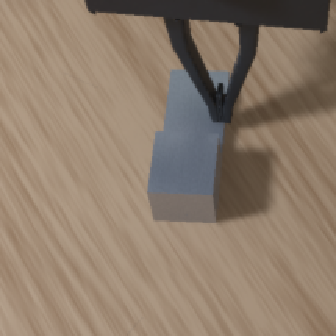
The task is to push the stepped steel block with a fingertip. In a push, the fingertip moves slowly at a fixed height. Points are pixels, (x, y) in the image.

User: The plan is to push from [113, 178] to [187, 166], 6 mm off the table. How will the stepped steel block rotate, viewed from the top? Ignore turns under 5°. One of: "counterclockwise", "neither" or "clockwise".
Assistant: neither
